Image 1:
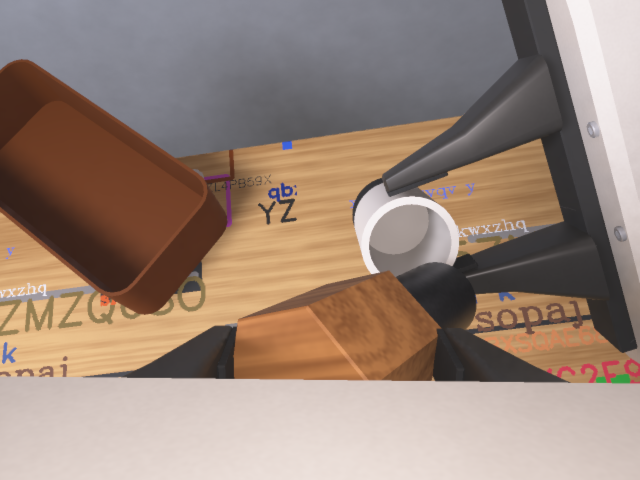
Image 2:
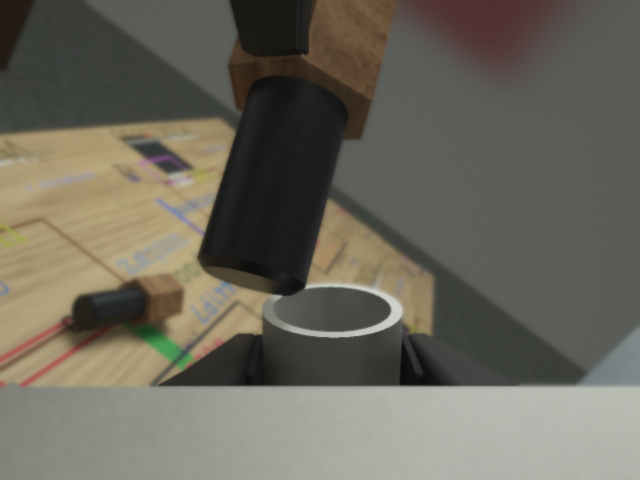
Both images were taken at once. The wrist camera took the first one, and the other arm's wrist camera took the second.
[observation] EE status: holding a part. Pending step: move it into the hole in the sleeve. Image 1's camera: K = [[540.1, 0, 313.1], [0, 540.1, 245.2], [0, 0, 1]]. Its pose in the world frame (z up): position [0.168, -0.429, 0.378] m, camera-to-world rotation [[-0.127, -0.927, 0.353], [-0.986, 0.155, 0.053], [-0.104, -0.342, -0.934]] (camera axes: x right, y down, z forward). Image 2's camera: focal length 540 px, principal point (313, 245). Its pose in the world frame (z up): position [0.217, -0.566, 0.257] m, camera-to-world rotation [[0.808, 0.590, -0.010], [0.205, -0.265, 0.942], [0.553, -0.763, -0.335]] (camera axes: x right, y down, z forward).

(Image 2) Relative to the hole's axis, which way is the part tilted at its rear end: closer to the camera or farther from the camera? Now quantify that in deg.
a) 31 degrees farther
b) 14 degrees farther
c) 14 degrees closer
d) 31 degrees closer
a
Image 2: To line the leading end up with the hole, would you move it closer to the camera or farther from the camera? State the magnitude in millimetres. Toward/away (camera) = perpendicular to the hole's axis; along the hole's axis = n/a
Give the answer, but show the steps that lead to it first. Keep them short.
Image 2: leading end at (248, 282), hole at (331, 307)
Image 1: leading end at (440, 298), hole at (410, 244)
Let g be the gap along the axis, d the offset away from image 2's camera, and s the offset to the right in image 2
s ≈ -18.8 mm
In image 2 it looks 5.3 mm out along the axis: 0.93 g + 0.38 d + 0.03 s = 5.3
In image 1 it looks -1.4 mm across the axis (right is positive): -0.98 d + 0.18 s = -1.4
Solving: g = 7.1 mm, d = -2.0 mm
Answer: 2.0 mm farther
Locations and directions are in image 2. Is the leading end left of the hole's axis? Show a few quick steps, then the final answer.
Leading end at (248, 282), hole at (331, 307)
Gap along the axis ≈ 7.2 mm
Pushed straight in, it lands at (249, 311)
Its miss has a component of 81.9 px left
Scale that way ≈ 4.36 px/mm
Offset = 81.9 / 4.36 = 18.8 mm
Answer: yes
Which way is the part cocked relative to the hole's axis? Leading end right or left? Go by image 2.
left
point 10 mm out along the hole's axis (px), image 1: (415, 252)
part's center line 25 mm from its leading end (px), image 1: (408, 319)
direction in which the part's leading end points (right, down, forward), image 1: [0.57, -0.16, 0.81]
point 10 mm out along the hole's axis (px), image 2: (332, 265)
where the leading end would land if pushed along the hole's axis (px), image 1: (435, 291)
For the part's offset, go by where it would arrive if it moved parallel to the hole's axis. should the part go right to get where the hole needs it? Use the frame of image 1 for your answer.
no
